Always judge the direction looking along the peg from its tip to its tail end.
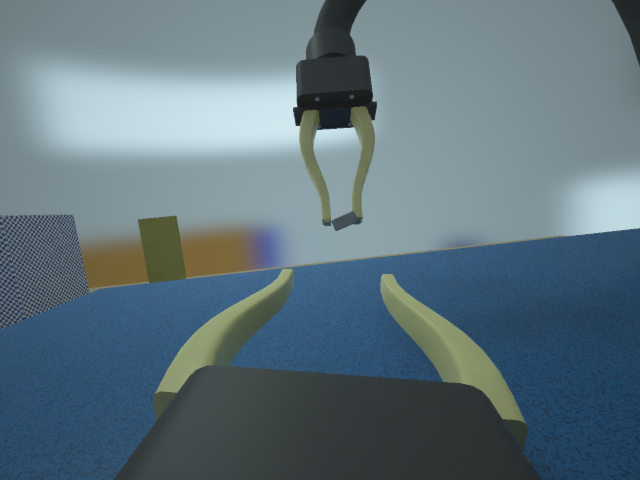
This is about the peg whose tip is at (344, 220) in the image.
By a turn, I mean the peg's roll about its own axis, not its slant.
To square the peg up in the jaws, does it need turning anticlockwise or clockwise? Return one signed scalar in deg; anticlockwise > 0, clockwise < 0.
-20
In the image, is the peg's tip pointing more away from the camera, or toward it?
toward
